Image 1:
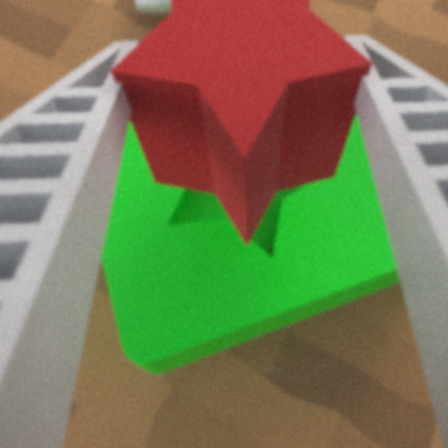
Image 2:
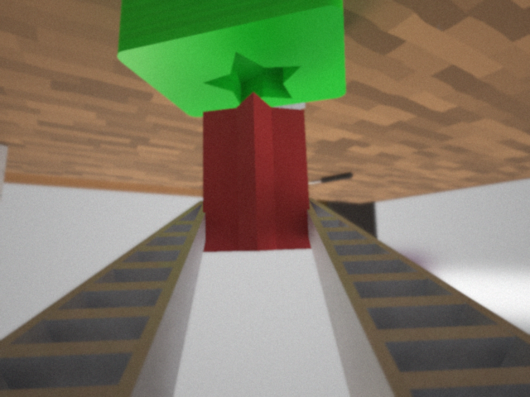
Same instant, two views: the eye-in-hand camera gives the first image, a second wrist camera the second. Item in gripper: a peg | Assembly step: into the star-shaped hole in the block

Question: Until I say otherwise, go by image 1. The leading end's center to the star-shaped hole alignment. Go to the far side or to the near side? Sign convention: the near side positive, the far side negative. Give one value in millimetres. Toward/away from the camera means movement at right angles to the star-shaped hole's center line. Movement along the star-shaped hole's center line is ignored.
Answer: -1.0
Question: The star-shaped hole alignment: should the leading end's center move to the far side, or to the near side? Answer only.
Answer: far side
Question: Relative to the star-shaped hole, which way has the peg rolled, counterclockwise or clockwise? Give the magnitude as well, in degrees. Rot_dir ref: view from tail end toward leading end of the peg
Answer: clockwise, 17.4 degrees
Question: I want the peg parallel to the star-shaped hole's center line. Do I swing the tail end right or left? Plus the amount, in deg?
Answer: right, 1.2 degrees
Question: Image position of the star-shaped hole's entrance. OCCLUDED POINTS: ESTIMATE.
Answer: (242, 171)
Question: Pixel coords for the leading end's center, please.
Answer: (244, 152)
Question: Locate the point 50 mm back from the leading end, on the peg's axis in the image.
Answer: (241, 35)
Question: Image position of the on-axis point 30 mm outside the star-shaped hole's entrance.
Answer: (243, 120)
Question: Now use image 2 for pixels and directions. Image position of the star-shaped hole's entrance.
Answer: (254, 83)
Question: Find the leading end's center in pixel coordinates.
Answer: (254, 117)
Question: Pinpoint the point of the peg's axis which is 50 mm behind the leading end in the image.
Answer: (257, 246)
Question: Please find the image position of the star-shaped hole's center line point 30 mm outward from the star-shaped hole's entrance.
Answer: (255, 155)
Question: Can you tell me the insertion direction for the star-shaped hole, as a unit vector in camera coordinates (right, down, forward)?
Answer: [-0.01, -0.99, 0.15]
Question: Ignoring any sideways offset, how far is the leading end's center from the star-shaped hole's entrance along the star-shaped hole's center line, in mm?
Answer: 15.1 mm
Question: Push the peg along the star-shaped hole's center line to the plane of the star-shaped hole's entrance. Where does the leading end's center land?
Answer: (253, 82)
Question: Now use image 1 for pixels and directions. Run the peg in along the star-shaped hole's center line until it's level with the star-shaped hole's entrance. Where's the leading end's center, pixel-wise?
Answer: (243, 175)
